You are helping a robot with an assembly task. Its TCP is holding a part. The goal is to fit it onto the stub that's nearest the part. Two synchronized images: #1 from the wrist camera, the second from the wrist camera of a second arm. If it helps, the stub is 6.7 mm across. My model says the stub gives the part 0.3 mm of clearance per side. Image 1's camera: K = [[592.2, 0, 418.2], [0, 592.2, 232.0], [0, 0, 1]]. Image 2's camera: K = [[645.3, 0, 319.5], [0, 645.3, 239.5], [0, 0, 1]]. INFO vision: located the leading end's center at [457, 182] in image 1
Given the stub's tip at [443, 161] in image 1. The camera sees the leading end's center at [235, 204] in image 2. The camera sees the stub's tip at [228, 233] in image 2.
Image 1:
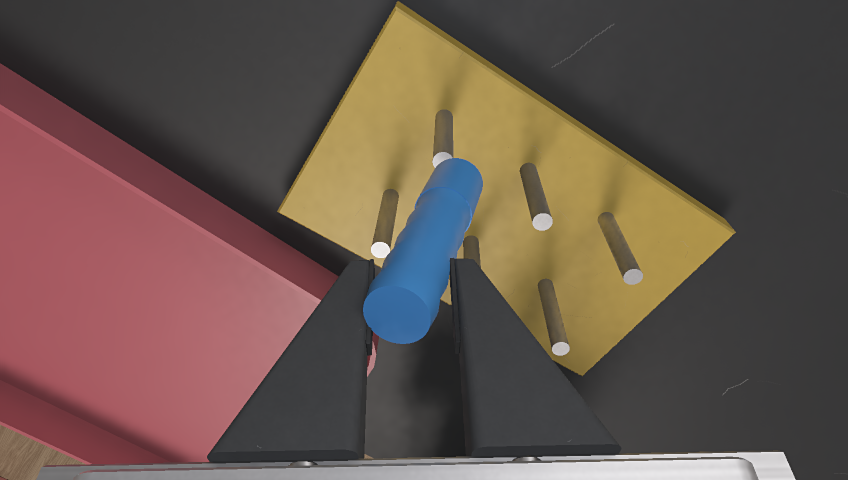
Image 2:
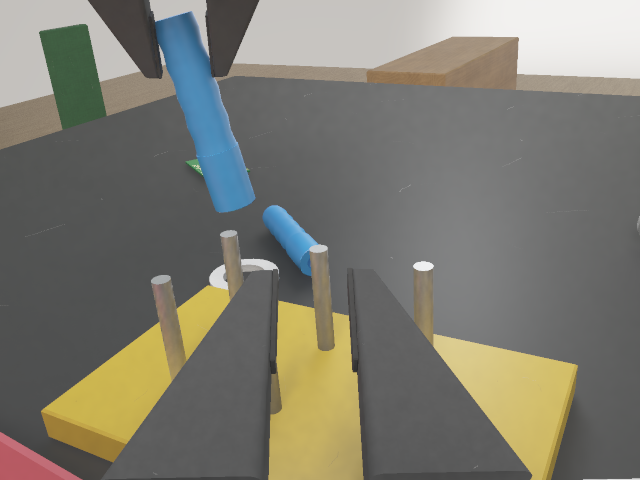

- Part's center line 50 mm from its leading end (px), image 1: [419, 266]
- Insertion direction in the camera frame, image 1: [0.05, -0.50, 0.86]
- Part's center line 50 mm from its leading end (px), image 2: [191, 74]
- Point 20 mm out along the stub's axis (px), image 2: [221, 185]
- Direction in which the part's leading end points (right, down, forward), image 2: [0.26, 0.89, 0.38]
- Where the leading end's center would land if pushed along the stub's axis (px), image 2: [239, 234]
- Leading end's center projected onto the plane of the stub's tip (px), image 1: [456, 165]
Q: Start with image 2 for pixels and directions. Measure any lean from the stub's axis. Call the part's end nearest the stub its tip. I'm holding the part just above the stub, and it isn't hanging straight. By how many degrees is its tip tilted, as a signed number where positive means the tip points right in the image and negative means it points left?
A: 10°
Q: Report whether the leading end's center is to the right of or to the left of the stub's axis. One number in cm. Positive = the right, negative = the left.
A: +0.42
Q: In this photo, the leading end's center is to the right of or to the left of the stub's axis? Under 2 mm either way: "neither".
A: Right
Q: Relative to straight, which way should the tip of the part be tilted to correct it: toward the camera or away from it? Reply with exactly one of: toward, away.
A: away
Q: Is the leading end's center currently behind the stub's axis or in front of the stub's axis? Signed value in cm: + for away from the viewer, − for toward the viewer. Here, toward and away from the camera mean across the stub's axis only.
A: -0.17
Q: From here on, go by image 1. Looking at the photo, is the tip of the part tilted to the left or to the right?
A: To the right.
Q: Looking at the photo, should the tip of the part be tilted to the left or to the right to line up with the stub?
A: To the left.
